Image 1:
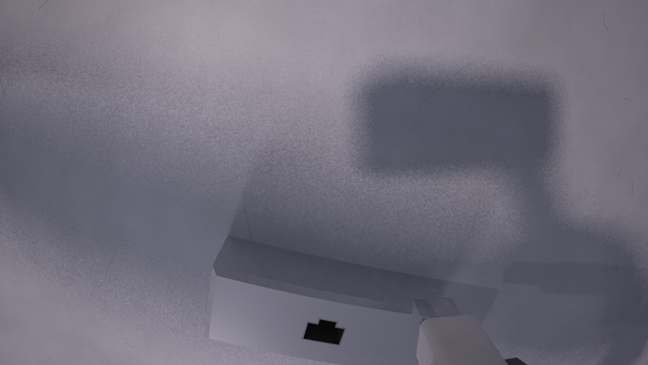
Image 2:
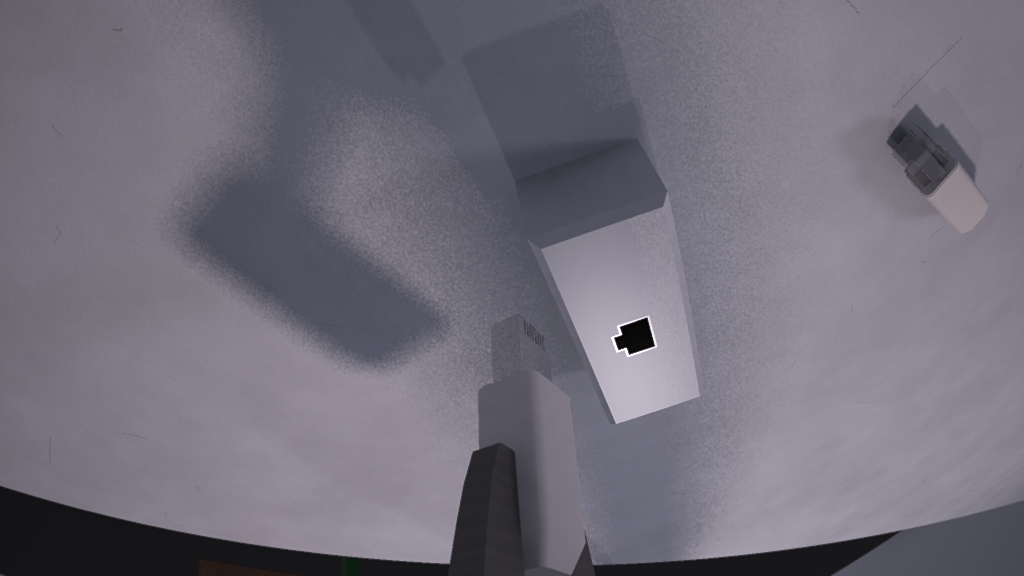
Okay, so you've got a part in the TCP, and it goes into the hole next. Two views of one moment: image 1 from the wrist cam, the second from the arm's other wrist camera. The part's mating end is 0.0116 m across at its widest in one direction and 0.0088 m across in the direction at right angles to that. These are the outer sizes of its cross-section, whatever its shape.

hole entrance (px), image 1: (323, 333)
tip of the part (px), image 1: (431, 308)
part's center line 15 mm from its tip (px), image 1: (445, 336)
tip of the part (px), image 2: (520, 332)
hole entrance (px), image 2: (637, 336)
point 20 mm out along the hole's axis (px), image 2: (659, 401)
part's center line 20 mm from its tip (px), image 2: (525, 416)
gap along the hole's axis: 10 mm
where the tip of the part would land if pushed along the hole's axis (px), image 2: (514, 299)
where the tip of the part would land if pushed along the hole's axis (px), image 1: (422, 290)

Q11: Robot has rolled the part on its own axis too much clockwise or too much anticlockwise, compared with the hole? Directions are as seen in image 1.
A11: anticlockwise

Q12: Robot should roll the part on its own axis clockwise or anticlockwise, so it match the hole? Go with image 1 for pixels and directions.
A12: clockwise

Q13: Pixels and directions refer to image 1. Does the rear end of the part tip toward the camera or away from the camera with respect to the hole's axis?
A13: toward

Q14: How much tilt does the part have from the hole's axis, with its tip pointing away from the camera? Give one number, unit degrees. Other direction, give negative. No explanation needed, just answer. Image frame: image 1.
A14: 6

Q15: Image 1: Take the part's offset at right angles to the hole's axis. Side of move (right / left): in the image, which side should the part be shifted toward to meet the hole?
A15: Left

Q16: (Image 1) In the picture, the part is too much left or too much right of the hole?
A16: Too much right

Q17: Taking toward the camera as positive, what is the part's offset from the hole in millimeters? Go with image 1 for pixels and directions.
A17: 8 mm

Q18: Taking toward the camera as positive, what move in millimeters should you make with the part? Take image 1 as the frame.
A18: -8 mm
